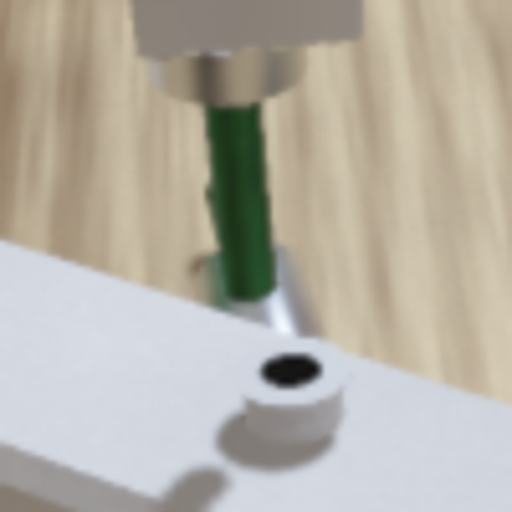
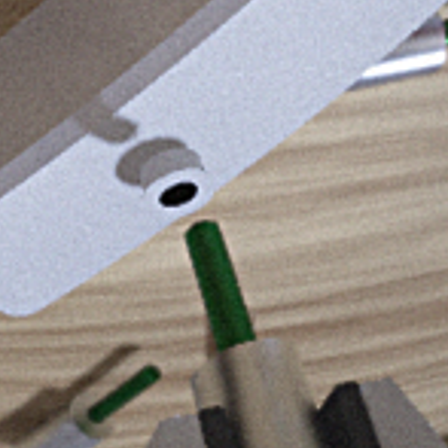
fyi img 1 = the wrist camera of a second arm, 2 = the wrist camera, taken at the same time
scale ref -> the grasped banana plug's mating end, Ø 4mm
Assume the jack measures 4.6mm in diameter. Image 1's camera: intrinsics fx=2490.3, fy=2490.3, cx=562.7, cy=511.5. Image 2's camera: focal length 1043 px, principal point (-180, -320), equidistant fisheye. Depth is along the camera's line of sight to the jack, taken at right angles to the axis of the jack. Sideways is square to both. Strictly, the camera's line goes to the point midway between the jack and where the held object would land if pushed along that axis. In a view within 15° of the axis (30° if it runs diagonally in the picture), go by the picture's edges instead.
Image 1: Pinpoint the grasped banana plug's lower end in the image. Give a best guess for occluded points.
(250, 293)
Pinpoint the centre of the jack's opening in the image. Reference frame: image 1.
(291, 371)
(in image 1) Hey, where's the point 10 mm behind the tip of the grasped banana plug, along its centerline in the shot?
(238, 171)
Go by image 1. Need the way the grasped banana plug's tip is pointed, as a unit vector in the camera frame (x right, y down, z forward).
[0.00, 0.78, 0.63]
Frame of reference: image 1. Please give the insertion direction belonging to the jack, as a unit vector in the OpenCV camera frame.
[0.00, 0.79, 0.62]
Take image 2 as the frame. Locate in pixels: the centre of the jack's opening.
(178, 194)
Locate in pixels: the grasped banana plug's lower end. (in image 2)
(200, 227)
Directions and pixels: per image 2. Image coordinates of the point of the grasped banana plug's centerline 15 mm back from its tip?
(236, 343)
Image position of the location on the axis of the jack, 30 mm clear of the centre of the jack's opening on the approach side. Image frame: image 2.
(251, 423)
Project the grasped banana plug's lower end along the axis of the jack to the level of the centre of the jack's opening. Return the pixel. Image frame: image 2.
(184, 180)
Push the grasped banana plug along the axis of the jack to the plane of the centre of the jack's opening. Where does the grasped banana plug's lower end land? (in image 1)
(257, 373)
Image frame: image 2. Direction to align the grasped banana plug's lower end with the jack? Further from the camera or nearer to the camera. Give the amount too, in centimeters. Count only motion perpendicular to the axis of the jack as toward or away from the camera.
0.22 cm further
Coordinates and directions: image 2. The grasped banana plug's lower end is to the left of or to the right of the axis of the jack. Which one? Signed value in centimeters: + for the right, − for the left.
0.11
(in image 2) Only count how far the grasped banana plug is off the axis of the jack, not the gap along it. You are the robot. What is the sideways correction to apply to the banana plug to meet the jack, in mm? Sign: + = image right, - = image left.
-1.1 mm
